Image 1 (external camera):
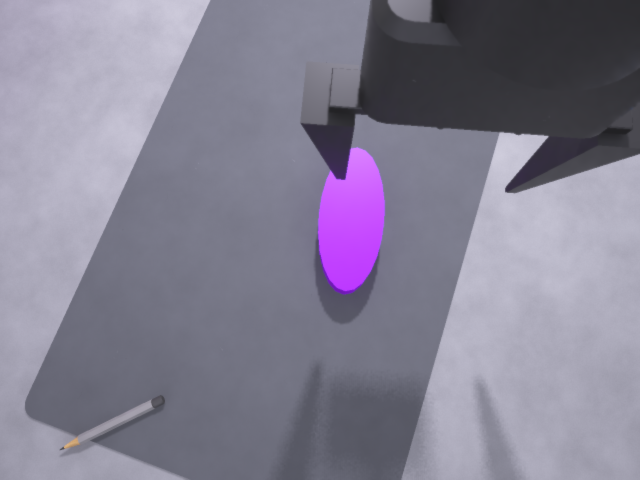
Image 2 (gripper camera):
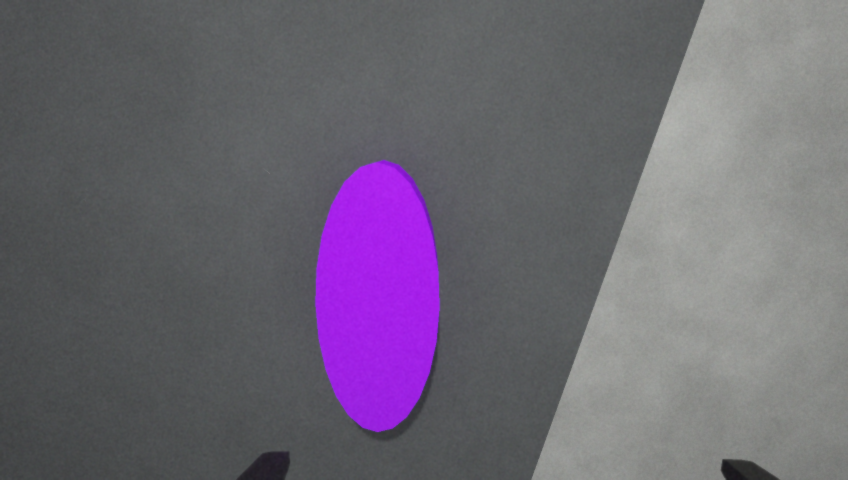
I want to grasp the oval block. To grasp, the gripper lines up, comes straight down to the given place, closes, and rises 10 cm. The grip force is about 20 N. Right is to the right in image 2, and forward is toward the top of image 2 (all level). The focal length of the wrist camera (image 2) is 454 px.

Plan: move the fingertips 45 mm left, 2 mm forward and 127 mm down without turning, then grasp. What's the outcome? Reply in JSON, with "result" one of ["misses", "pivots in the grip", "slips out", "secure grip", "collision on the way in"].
{"result": "secure grip"}

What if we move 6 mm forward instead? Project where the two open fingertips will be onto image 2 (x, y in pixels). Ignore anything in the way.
(286, 437) and (722, 444)
